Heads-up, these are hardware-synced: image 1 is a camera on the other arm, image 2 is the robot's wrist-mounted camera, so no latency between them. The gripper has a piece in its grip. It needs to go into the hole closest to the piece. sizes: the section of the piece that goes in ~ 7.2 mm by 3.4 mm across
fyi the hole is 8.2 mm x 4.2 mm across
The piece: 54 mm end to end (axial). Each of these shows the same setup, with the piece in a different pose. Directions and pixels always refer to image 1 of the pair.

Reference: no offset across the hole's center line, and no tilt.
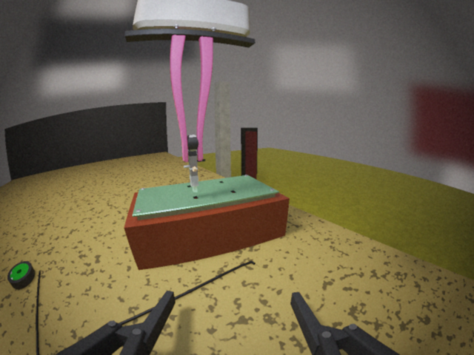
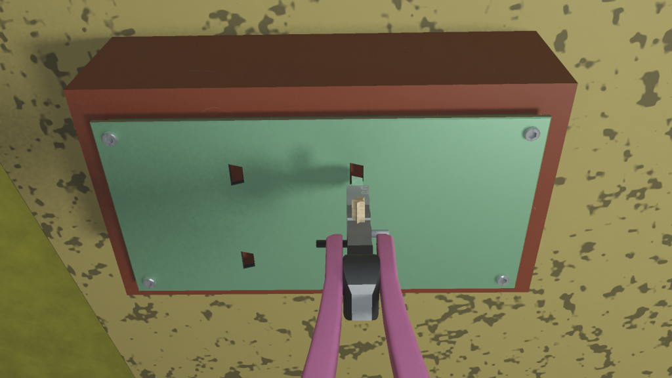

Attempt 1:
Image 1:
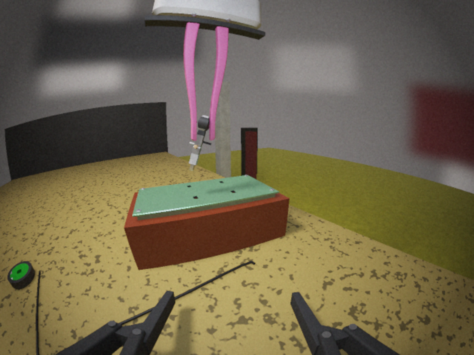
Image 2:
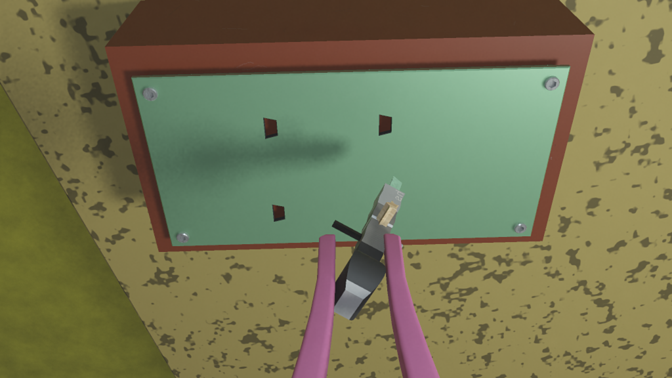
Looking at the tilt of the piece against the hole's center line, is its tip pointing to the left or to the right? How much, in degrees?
left, 18°

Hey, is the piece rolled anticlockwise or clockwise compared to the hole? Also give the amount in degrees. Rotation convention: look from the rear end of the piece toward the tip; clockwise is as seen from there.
clockwise, 24°

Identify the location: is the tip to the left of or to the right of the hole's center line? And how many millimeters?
left, 1.9 mm

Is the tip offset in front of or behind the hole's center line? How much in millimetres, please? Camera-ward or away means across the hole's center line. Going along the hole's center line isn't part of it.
behind, 7.4 mm
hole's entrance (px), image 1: [195, 197]
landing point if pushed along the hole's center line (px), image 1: [193, 195]
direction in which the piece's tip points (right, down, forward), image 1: [-0.29, 0.95, 0.15]
